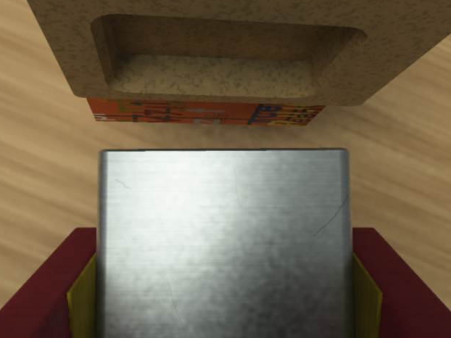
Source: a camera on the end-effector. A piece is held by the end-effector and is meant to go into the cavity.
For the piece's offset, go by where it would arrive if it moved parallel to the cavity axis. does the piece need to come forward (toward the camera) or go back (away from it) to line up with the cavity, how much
forward, 2.3 mm
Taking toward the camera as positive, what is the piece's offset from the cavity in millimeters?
-2.3 mm
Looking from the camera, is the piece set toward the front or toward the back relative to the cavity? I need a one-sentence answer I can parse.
It is set toward the back.
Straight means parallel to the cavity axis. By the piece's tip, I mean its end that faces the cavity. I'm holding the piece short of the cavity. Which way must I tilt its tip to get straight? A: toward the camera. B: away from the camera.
B
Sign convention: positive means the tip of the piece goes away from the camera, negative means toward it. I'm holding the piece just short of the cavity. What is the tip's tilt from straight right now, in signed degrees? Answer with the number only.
-7.3
